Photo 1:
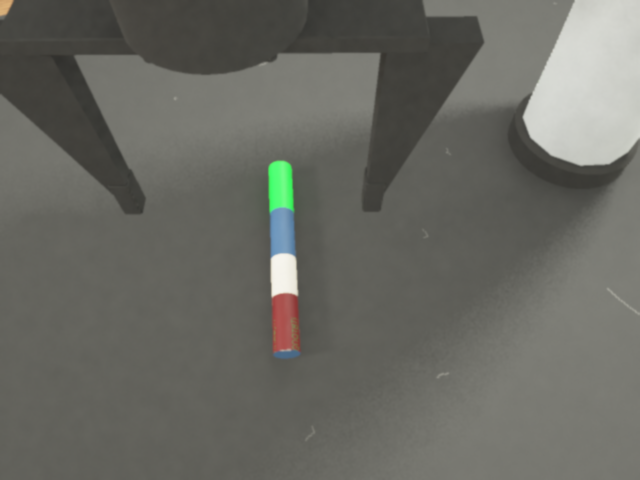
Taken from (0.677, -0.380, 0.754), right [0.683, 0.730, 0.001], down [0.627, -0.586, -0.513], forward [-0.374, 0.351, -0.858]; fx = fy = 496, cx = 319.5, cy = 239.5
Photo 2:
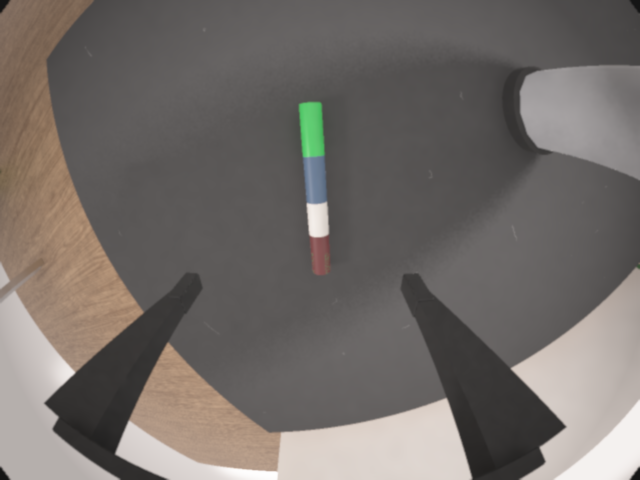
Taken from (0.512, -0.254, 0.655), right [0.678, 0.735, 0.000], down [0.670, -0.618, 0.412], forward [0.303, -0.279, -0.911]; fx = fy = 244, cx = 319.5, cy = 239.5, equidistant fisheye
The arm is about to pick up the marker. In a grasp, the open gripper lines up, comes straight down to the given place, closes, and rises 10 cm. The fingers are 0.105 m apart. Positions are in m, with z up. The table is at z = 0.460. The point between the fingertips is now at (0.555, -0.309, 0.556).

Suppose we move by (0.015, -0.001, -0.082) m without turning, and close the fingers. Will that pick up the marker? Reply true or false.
false
